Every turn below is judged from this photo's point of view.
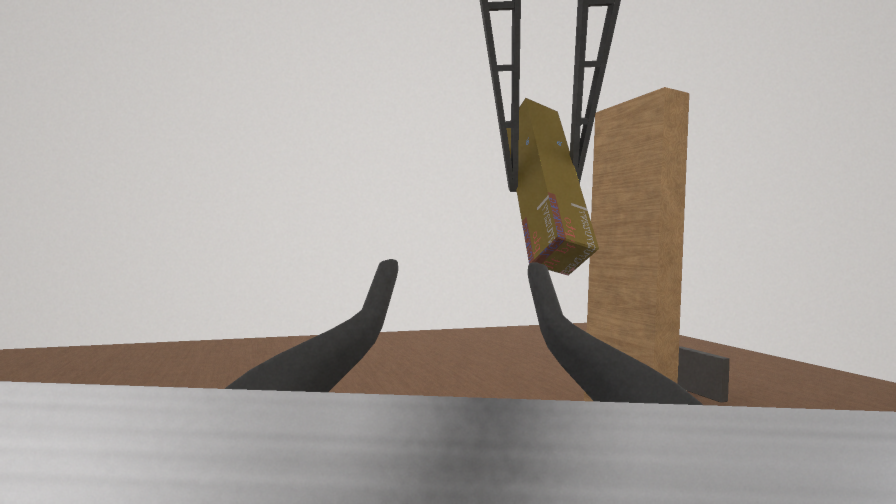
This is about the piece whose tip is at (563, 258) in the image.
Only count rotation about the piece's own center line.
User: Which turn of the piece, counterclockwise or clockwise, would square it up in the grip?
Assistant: Counterclockwise
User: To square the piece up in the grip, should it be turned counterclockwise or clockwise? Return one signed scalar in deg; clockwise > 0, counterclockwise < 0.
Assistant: -26
